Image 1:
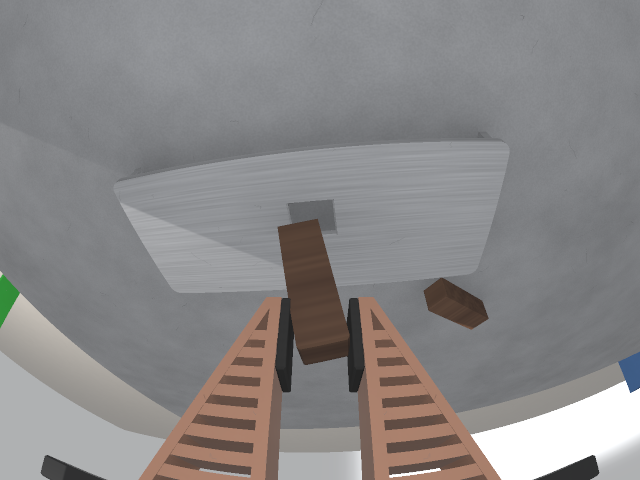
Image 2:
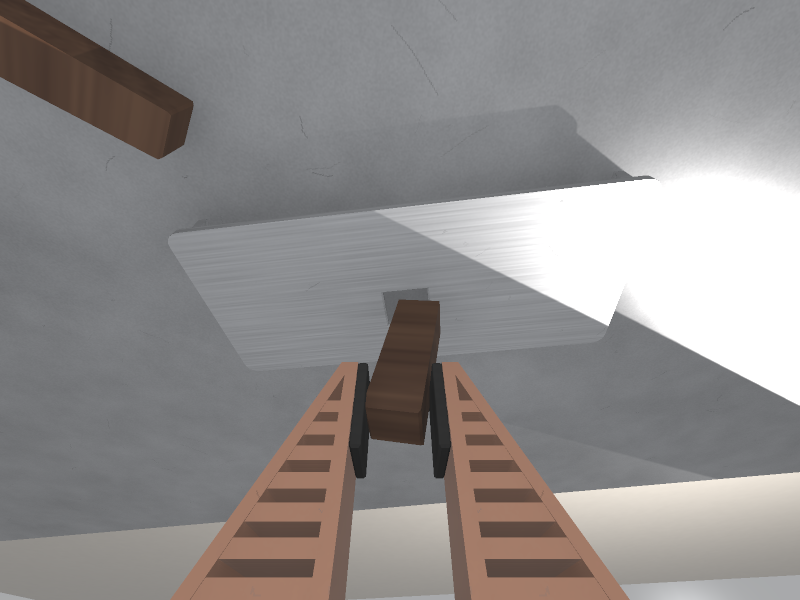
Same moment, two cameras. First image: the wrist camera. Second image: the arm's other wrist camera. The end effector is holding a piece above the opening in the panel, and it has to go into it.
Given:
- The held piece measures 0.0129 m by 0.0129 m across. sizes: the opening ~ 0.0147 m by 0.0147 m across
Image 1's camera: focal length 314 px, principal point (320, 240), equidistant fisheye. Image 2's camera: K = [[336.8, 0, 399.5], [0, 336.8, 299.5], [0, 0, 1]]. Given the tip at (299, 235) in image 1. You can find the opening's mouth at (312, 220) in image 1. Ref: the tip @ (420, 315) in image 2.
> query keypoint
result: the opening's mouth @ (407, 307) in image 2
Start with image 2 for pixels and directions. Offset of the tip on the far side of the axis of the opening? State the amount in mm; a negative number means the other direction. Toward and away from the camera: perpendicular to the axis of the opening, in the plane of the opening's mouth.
-1
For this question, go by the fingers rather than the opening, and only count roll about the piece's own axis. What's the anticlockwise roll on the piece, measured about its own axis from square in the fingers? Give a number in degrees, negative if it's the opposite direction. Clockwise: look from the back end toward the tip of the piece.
5
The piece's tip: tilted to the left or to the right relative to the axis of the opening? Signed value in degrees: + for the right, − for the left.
11
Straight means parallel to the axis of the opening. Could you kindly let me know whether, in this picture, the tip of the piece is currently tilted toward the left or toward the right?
The tip is tilted toward the right.
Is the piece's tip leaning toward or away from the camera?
It's leaning away from the camera.
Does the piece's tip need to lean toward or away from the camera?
It needs to lean toward the camera.
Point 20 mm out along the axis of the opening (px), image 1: (310, 263)
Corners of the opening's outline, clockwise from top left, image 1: (287, 204), (332, 200), (336, 234), (295, 237)
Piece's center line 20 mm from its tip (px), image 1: (310, 284)
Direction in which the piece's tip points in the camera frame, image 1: [-0.19, -0.72, 0.66]
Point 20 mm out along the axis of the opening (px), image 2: (409, 352)
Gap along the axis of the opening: 6 mm
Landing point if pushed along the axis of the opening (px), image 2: (419, 304)
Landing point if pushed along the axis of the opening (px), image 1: (300, 223)
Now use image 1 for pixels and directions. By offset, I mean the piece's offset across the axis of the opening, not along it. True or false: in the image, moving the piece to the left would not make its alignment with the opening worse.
False
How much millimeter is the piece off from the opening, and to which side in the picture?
4 mm to the left
